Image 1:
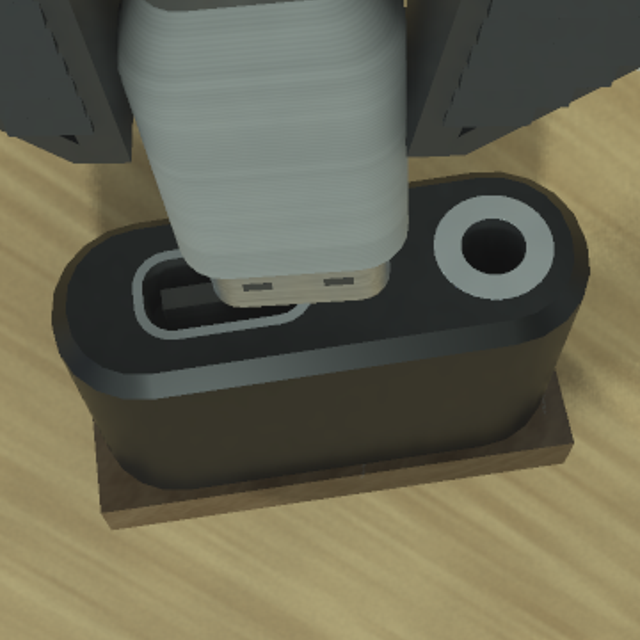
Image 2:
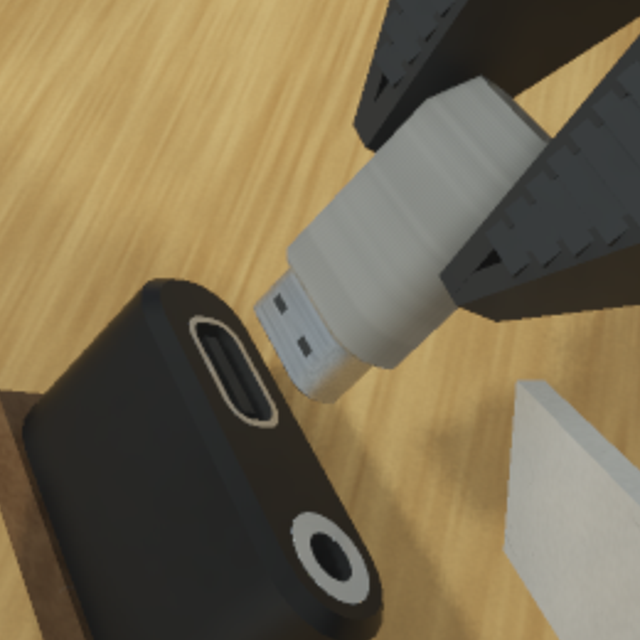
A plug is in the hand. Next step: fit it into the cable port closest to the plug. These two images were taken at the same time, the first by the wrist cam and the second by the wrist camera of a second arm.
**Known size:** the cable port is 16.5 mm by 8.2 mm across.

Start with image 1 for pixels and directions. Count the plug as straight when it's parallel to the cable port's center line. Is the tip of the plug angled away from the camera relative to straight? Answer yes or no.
no

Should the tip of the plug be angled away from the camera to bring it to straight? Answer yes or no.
yes

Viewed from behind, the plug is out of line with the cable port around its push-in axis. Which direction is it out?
Clockwise

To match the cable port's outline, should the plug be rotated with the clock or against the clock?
against

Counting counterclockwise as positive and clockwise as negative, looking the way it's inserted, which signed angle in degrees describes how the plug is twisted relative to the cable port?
-7°

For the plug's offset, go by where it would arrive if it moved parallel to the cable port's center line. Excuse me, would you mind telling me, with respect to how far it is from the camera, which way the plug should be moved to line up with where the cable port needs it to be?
Farther from the camera

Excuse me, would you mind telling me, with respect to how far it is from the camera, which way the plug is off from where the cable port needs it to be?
Too near the camera

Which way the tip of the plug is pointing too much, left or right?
It points too much to the right.

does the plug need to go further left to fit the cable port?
yes
